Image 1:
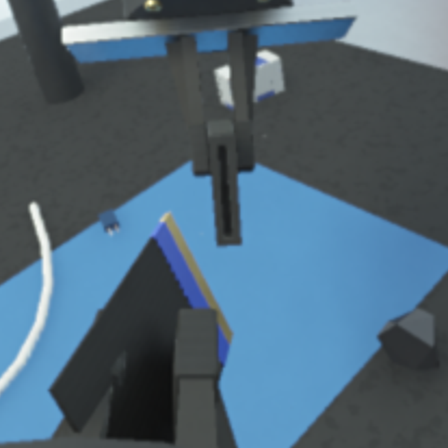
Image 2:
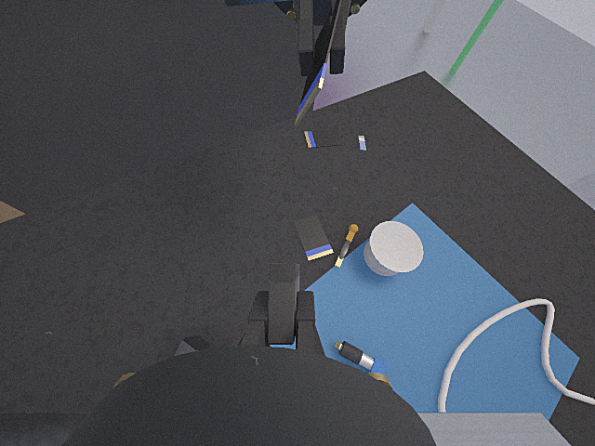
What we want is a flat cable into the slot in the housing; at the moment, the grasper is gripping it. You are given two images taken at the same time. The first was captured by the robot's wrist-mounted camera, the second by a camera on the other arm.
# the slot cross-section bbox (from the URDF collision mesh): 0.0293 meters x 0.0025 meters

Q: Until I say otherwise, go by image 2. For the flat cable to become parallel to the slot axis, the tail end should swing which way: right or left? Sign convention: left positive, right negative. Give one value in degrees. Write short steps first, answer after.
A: Tip at (305, 110)
30 mm back along its center line: (321, 48)
If it were straight, that would be at (306, 44)
The difference has a component of 14.8 px right
At about 2.37 px/mm, that's 14.8 / 2.37 = 6.2 mm
Its tail end leans asin(6.2 / 30) = 12° that way, so its tip points left
Final answer: 12

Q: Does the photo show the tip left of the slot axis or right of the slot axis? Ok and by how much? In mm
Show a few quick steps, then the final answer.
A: Tip at (305, 110), slot at (287, 263)
Gap along the axis ≈ 61.0 mm
Pushed straight in, it lands at (304, 263)
Its miss has a component of 17.1 px right
Scale that way ≈ 2.68 px/mm
Offset = 17.1 / 2.68 = 6.4 mm
Final answer: Right, 6.4 mm

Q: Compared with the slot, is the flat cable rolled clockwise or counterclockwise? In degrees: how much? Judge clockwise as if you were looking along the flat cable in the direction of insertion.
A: Counterclockwise, 22°

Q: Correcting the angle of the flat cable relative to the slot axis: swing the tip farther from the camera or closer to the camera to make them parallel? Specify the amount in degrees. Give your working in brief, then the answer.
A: If it were straight, the flat cable would be seen about 125° from end-on
It's seen about 125° from end-on
Its tail end leans 125 - 125 = 0°
Final answer: 0°

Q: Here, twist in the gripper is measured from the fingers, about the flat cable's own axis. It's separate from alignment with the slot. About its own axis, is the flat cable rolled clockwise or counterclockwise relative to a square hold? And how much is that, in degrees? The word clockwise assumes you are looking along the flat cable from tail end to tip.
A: Counterclockwise, 27°

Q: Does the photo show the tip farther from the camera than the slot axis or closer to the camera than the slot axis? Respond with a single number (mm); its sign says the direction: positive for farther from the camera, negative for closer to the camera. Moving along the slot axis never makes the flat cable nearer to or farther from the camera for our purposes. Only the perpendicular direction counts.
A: -5.4

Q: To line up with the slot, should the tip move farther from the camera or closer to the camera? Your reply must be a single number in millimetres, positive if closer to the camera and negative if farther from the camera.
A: -5.4
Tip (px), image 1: (200, 275)
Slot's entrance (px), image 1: (225, 192)
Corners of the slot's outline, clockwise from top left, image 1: (218, 146), (226, 145), (232, 237), (224, 238)
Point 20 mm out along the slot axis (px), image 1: (228, 217)
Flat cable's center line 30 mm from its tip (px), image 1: (155, 381)
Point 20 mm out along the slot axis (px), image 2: (288, 212)
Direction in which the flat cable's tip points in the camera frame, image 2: [-0.22, 0.96, -0.18]
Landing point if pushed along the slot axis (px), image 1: (202, 178)

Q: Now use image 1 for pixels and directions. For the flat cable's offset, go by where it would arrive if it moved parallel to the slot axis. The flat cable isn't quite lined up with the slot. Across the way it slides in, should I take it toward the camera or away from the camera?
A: away
